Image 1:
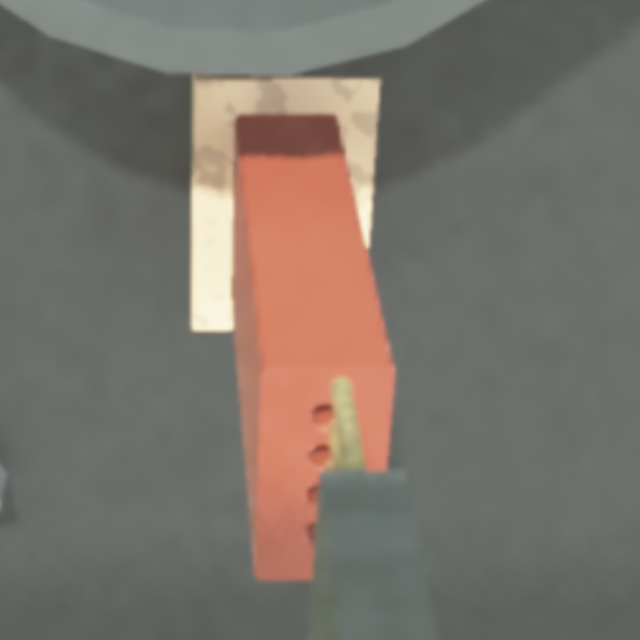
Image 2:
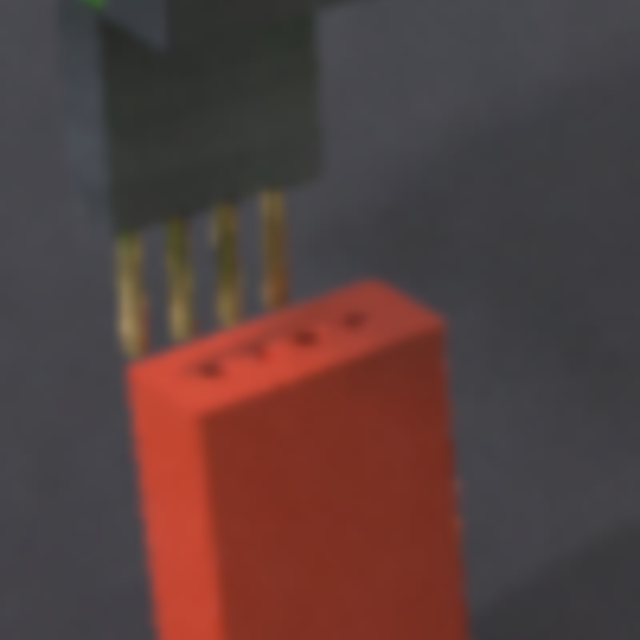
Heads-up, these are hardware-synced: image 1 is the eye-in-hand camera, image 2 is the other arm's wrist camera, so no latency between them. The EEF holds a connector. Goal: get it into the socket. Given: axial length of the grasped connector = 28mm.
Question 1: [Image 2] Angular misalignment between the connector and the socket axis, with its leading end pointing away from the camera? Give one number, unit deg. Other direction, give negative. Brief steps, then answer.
If it were straight, the connector would be seen about 64° from end-on
It's seen about 65° from end-on
Its back end leans 65 - 64 = 1° away from the camera, so its leading end points towards the camera
So: -1

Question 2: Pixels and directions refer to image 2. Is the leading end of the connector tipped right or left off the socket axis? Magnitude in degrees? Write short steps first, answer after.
Leading end at (207, 328)
10 mm back along its center line: (195, 127)
If it were straight, that would be at (185, 130)
The difference has a component of 9.5 px right
At about 22.29 px/mm, that's 9.5 / 22.29 = 0.4 mm
Its back end leans asin(0.4 / 10) = 2° that way, so its leading end points left
So: left, 2°

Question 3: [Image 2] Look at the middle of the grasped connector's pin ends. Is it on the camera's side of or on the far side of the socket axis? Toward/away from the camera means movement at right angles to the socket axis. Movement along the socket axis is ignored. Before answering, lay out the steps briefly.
Image 2: leading end at (207, 328), socket at (286, 345)
Image 1: leading end at (336, 446), socket at (321, 477)
Let g be the gap along the axis, d the offset away from image 2's camera, and s the offset to the right in image 2
s ≈ -3.6 mm
In image 2 it looks 1.1 mm out along the axis: 0.89 g + 0.45 d = 1.1
In image 1 it looks 0.9 mm across the axis (right is positive): 0.79 d - 0.61 s = 0.9
Solving: g = 2.1 mm, d = -1.6 mm
So: camera's side

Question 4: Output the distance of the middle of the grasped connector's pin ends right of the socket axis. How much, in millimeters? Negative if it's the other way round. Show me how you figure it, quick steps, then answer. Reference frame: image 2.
Leading end at (207, 328), socket at (286, 345)
Gap along the axis ≈ 2.1 mm
Pushed straight in, it lands at (211, 369)
Its miss has a component of 77.2 px left
Scale that way ≈ 21.59 px/mm
Offset = 77.2 / 21.59 = 3.6 mm
So: -3.6

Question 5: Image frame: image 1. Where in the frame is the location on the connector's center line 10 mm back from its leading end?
(363, 624)

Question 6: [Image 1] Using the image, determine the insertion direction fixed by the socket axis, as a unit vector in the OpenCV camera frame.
[-0.02, -0.47, 0.88]

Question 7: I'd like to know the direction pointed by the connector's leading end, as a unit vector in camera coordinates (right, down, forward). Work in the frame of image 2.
[0.02, 0.91, 0.41]

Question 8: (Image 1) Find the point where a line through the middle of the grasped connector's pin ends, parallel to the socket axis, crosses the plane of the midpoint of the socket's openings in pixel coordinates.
(331, 415)
